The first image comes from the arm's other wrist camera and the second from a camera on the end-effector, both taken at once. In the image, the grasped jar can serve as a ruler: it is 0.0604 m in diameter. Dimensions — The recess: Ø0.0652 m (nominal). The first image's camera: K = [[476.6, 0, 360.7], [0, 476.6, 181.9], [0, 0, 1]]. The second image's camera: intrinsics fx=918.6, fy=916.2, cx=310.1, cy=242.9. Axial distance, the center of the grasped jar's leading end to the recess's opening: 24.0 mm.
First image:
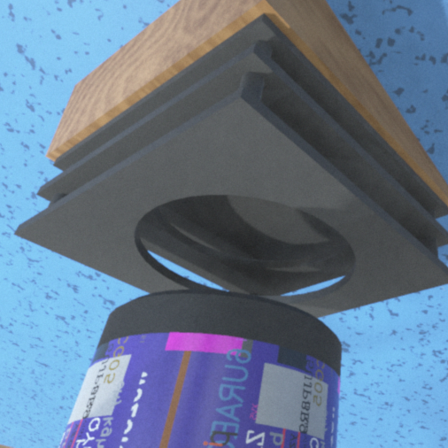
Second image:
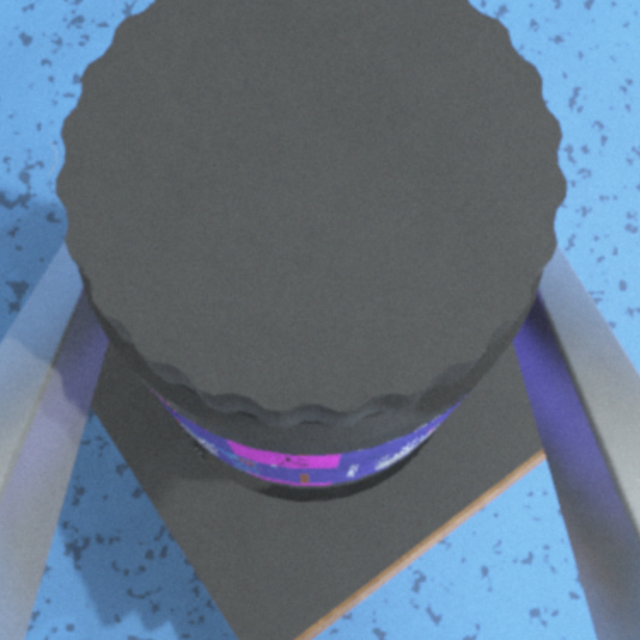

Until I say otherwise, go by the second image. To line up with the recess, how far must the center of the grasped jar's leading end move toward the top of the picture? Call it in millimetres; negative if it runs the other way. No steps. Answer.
1.6

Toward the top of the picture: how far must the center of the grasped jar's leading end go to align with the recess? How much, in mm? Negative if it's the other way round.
1.6
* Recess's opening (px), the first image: (248, 259)
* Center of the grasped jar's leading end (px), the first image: (230, 335)
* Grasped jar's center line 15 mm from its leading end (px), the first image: (217, 394)
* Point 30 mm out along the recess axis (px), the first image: (227, 360)
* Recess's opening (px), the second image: (309, 350)
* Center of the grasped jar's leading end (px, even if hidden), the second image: (310, 332)
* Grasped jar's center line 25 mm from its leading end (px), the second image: (310, 297)
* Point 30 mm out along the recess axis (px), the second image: (308, 316)
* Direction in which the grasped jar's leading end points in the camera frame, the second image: [0.00, 0.33, 0.94]
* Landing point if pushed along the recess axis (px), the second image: (310, 357)
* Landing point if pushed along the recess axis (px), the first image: (246, 256)

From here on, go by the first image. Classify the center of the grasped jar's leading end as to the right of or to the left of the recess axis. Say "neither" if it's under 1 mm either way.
neither

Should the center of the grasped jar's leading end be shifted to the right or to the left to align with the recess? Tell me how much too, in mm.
0.7 mm right

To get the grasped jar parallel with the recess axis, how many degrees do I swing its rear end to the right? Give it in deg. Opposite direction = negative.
0
